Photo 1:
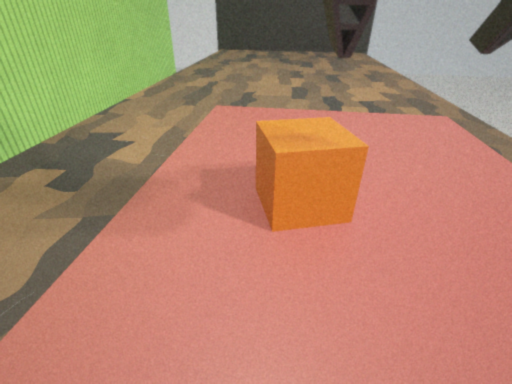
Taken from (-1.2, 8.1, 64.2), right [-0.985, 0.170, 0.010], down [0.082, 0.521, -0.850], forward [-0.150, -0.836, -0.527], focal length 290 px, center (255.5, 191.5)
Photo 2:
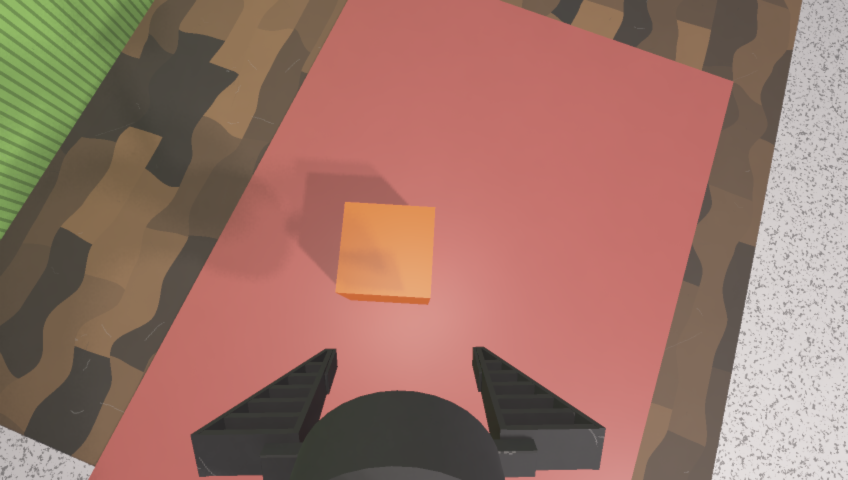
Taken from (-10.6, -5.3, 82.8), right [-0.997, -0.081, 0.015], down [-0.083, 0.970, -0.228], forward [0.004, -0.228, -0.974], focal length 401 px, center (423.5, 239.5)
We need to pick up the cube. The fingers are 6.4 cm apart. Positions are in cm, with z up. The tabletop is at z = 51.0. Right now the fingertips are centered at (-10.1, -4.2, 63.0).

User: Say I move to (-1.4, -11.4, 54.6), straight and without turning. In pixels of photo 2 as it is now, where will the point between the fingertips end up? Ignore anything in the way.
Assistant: (297, 236)

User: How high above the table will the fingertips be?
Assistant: 3.6 cm

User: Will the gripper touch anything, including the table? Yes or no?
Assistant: Yes
